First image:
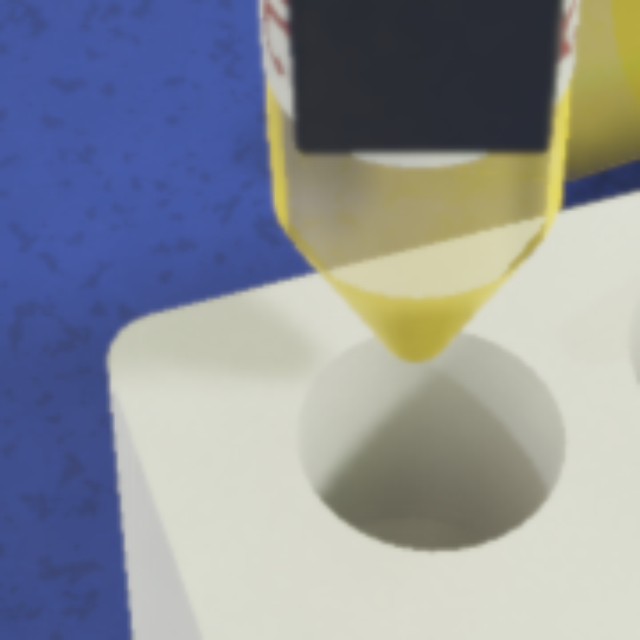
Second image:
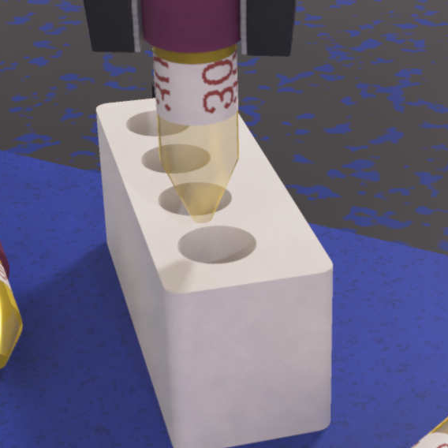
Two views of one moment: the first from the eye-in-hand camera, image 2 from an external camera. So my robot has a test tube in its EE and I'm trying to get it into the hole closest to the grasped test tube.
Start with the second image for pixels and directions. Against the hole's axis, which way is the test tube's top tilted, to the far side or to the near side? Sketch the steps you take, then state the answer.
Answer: Bottom at [202, 218]
50 mm back along its center line: [193, 15]
If it were straight, that would be at [193, 11]
The difference has a component of 3.3 px to the near side
At about 1.52 px/mm, that's 3.3 / 1.52 = 2.2 mm
Its top leans asin(2.2 / 50) = 3° that way, so its bottom points to the far side
So: near side

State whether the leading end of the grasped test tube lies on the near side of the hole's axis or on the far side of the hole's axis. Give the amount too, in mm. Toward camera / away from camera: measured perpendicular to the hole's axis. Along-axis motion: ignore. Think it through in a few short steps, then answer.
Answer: The second image: bottom at [202, 218], hole at [217, 244]
The first image: bottom at [415, 335], hole at [431, 436]
Let g be the gap along the axis, d the offset away from the second image's camera, and s the offset to the right in the second image
s ≈ -3.2 mm
In the second image it looks 6.1 mm out along the axis: 0.87 g + 0.48 d = 6.1
In the first image it looks -1.7 mm across the axis (right is positive): 0.98 d + 0.22 s = -1.7
Solving: g = 7.6 mm, d = -1.0 mm
So: 1.0 mm to the near side

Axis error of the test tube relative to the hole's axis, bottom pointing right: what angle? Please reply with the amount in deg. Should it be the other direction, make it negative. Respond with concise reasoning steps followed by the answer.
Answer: Bottom at [202, 218]
50 mm back along its center line: [193, 15]
If it were straight, that would be at [193, 11]
The difference has a component of 0.5 px left
At about 4.71 px/mm, that's 0.5 / 4.71 = 0.1 mm
Its top leans asin(0.1 / 50) = 0° that way
So: 0

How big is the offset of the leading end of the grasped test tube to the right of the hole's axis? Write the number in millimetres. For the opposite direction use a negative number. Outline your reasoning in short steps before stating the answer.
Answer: Bottom at [202, 218], hole at [217, 244]
Gap along the axis ≈ 7.6 mm
Pushed straight in, it lands at [203, 246]
Its miss has a component of 13.8 px left
Scale that way ≈ 4.25 px/mm
Offset = 13.8 / 4.25 = 3.2 mm
So: -3.2
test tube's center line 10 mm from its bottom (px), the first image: [416, 243]
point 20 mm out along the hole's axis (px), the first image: [448, 258]
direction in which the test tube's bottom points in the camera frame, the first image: [0.00, 0.53, 0.85]
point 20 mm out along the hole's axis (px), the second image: [214, 167]
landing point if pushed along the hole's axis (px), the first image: [410, 399]
